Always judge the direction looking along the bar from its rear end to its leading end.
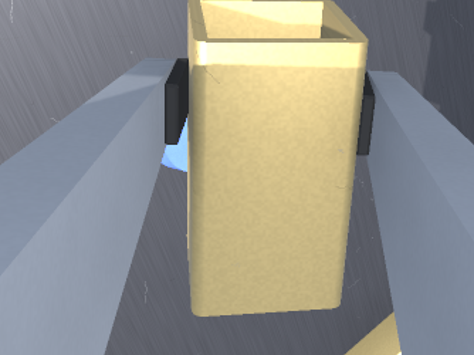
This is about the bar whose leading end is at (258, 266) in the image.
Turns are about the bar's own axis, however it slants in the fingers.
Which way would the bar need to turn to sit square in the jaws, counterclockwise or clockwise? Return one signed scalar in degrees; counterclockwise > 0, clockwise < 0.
-10

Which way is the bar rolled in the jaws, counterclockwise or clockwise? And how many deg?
10° counterclockwise
